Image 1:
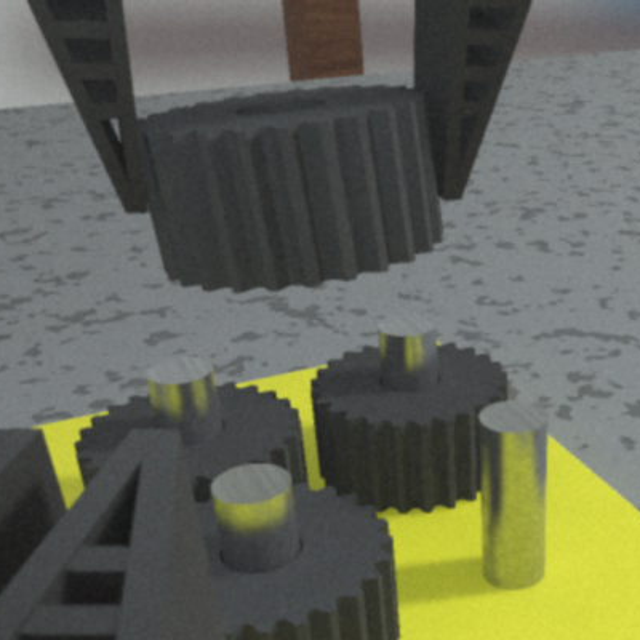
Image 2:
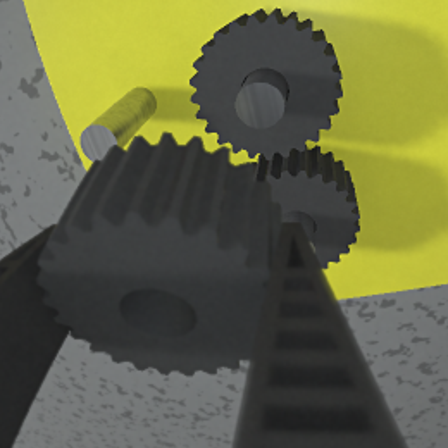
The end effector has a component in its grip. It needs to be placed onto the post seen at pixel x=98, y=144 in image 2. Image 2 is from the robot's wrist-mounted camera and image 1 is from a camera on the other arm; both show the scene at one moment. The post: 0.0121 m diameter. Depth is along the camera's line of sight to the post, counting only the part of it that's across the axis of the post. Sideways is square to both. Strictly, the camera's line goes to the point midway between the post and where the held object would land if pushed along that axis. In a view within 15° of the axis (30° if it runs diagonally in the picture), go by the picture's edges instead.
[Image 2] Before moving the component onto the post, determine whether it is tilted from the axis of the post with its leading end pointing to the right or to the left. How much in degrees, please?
Left, 6°
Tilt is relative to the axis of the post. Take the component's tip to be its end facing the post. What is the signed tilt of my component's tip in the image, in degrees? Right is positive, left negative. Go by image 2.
-6°
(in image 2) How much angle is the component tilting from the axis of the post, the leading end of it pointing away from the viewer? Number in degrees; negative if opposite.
-1
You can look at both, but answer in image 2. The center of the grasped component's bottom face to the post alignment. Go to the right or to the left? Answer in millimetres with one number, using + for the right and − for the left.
-27
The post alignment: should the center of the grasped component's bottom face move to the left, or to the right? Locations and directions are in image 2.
Left
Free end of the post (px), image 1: (513,416)
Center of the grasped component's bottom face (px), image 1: (307,249)
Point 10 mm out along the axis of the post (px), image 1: (513,364)
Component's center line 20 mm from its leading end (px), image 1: (281,114)
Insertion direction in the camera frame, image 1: [-0.02, 0.85, 0.52]
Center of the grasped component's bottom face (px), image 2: (177,228)
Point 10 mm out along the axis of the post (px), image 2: (82,161)
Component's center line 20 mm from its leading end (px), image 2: (158,310)
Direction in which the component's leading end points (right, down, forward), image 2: [-0.11, -0.68, 0.72]
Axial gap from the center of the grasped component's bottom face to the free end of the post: 32 mm
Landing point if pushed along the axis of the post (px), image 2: (209,156)
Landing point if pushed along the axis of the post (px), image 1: (326,430)
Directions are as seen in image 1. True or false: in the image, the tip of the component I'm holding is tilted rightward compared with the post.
True
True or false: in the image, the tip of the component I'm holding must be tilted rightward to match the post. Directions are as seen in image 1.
False
